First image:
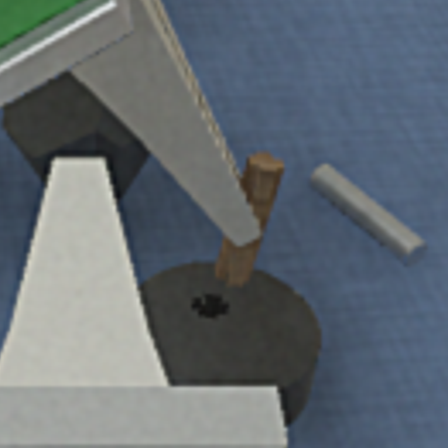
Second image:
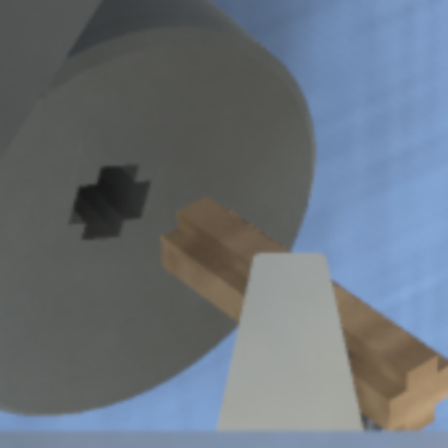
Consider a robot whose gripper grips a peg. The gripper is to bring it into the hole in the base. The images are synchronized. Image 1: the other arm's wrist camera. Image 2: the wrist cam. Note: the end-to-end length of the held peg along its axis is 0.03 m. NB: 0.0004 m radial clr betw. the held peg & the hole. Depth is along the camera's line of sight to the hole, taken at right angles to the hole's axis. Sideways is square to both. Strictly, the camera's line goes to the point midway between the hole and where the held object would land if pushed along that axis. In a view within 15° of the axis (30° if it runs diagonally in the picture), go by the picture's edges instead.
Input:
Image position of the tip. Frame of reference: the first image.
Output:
[231, 275]
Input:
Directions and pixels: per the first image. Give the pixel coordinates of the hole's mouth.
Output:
[210, 306]
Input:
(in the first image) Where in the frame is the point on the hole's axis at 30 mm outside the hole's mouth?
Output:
[225, 201]
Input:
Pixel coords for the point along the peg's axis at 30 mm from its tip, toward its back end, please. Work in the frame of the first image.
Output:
[266, 163]
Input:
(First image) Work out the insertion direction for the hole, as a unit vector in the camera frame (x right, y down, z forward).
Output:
[-0.04, 0.76, 0.65]
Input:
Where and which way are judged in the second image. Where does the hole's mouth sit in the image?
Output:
[110, 202]
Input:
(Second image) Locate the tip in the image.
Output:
[193, 236]
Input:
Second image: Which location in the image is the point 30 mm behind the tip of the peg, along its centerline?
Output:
[417, 394]
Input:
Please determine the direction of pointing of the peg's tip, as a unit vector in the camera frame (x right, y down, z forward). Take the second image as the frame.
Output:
[-0.66, -0.45, 0.60]
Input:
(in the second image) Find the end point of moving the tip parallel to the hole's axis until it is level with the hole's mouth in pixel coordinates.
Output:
[145, 186]
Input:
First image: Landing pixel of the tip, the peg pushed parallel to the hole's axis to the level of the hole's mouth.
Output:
[226, 305]
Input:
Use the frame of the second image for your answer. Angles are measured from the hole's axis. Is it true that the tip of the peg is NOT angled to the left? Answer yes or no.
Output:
no
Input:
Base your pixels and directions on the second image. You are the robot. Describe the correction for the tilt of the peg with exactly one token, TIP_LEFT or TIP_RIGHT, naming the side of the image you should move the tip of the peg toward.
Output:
TIP_RIGHT
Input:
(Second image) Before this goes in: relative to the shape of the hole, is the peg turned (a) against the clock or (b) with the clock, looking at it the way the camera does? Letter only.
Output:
a
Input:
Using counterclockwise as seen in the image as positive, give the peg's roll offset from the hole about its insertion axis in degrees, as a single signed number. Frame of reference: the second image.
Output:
17
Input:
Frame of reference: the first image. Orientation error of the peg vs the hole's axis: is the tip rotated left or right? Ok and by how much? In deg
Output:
left, 7 degrees
